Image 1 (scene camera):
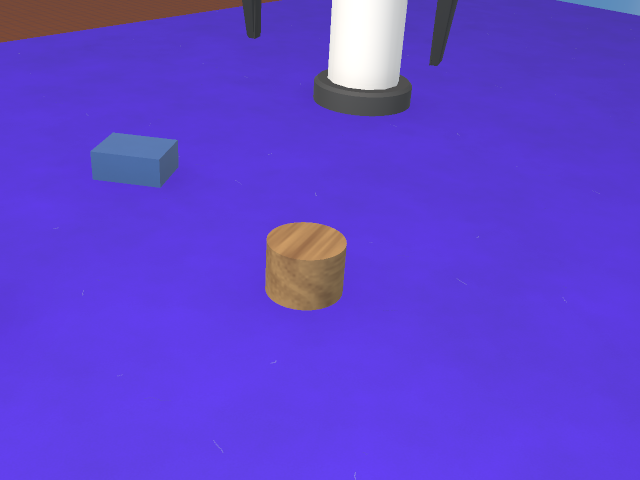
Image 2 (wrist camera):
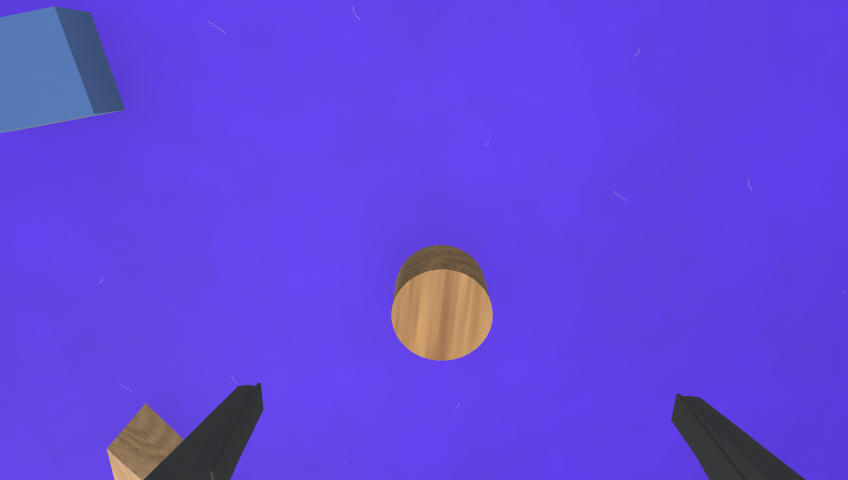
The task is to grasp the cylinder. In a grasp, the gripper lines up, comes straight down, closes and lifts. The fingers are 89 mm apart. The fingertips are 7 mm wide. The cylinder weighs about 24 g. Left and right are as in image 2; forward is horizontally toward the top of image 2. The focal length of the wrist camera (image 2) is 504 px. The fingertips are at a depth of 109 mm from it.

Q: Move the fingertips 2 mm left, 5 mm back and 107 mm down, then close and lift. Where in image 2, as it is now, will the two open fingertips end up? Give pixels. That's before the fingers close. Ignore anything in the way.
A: (338, 250) and (549, 255)

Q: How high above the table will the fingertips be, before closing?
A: 15 mm

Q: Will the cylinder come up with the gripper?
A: No
